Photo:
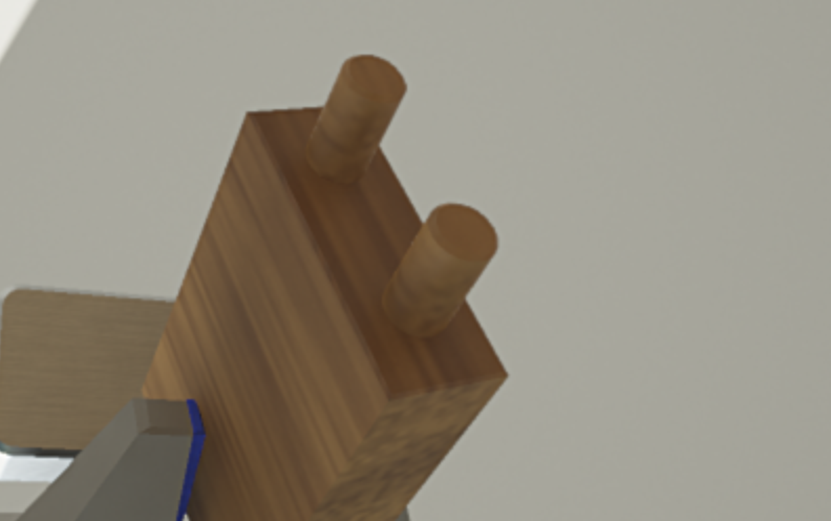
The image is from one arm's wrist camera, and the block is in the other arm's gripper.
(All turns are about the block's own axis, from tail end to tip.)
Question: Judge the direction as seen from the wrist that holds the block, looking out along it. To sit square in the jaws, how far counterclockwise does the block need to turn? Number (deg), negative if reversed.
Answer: 15
